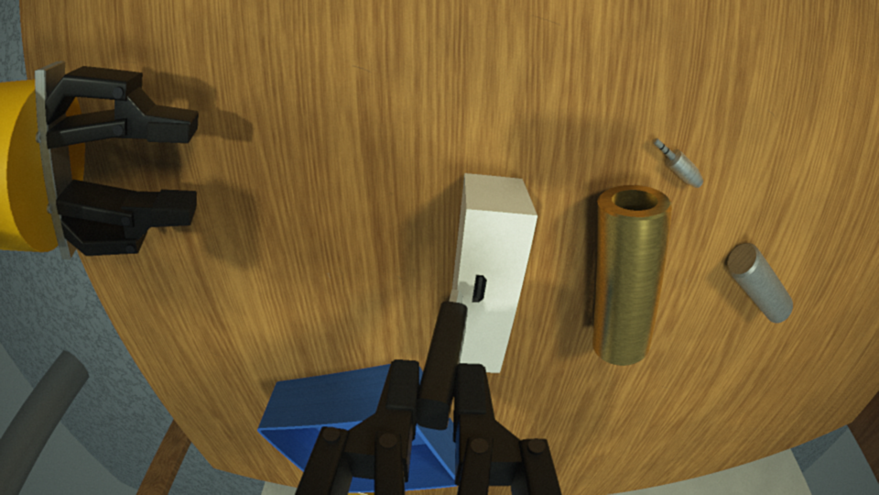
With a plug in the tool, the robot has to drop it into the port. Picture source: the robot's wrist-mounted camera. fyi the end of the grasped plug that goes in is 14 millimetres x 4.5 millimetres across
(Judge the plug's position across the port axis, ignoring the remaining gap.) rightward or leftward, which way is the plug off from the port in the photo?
leftward

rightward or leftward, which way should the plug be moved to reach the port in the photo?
rightward

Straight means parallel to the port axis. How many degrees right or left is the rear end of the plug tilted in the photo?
8.5° left.

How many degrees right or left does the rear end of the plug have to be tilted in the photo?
8.5° right.

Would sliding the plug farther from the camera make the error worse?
No

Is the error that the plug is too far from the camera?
No

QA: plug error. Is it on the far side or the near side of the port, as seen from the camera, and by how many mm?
Near side, 1.2 mm

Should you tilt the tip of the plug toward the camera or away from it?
away
